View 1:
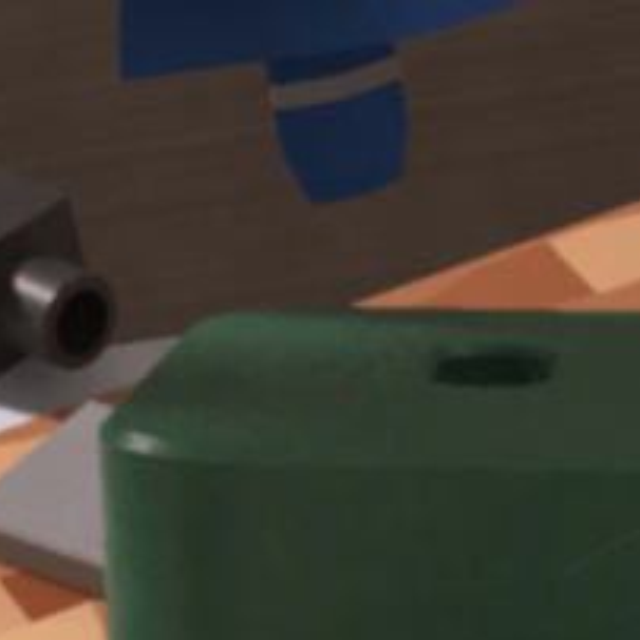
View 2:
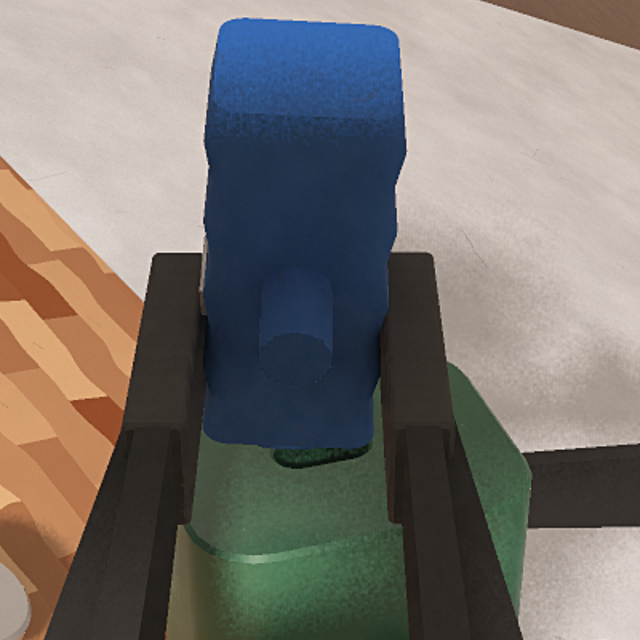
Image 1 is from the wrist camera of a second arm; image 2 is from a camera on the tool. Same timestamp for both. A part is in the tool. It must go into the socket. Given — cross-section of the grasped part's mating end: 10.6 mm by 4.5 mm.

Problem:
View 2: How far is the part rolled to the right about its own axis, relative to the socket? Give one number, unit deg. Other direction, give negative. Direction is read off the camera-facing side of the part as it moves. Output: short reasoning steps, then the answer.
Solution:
Across its tip, its midline runs from (252, 437) to (320, 439)
Matched to the socket, that would run from (254, 444) to (318, 432)
So it's rolled about 17° to the left
Final answer: -17
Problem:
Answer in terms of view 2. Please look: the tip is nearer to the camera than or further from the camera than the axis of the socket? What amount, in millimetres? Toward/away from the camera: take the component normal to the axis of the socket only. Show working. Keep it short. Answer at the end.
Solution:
View 2: tip at (286, 438), socket at (321, 446)
View 1: tip at (356, 189), socket at (490, 364)
Let g be the gap along the axis, d the offset away from view 2's camera, and s the offset to the right in view 2
s ≈ -4.2 mm
In view 2 it looks 1.0 mm out along the axis: 0.8 g + 0.6 d + 0.01 s = 1.0
In view 1 it looks -7.3 mm across the axis (right is positive): 0.94 d - 0.34 s = -7.3
Solving: g = 8.3 mm, d = -9.3 mm
Final answer: nearer, 9.3 mm
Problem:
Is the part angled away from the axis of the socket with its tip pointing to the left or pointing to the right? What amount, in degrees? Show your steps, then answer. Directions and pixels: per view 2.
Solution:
Tip at (286, 438)
30 mm back along its center line: (298, 233)
If it were straight, that would be at (281, 207)
The difference has a component of 16.8 px to the right
At about 9.71 px/mm, that's 16.8 / 9.71 = 1.7 mm
Its back end leans asin(1.7 / 30) = 3° that way, so its tip points to the left
Final answer: left, 3°
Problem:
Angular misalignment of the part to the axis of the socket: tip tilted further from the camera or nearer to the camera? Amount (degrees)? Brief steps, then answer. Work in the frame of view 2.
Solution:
Tip at (286, 438)
30 mm back along its center line: (298, 233)
If it were straight, that would be at (281, 207)
The difference has a component of 22.4 px nearer to the camera
At about 4.61 px/mm, that's 22.4 / 4.61 = 4.9 mm
Its back end leans asin(4.9 / 30) = 9° that way, so its tip points further from the camera
Final answer: further, 9°
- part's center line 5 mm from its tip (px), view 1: (338, 96)
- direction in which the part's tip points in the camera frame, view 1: [0.16, 0.92, 0.35]
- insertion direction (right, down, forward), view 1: [-0.01, 0.94, 0.35]
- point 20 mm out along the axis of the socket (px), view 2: (321, 309)
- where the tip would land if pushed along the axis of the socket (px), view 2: (287, 494)
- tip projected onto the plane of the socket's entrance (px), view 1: (357, 341)
